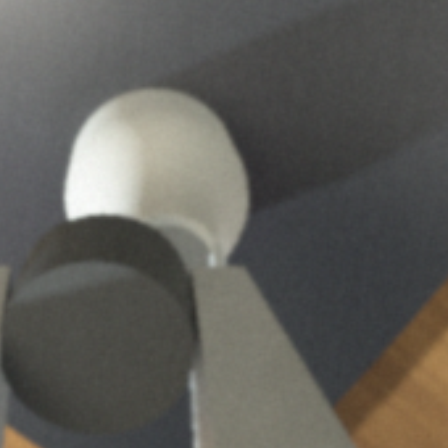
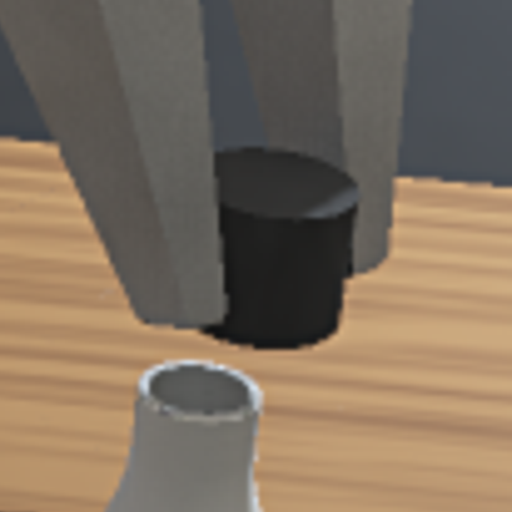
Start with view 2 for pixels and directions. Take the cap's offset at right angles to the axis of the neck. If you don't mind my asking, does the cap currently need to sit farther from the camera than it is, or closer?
closer

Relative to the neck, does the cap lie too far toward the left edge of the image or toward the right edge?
It lies too far toward the right edge.

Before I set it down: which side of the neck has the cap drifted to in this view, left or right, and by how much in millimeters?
Right, 6.4 millimeters
